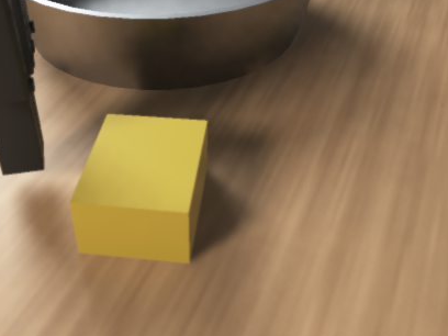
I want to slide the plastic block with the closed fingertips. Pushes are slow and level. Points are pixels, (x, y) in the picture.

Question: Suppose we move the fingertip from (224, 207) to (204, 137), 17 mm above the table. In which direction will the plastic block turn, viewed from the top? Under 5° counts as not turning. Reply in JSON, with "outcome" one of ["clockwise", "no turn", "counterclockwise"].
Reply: {"outcome": "counterclockwise"}
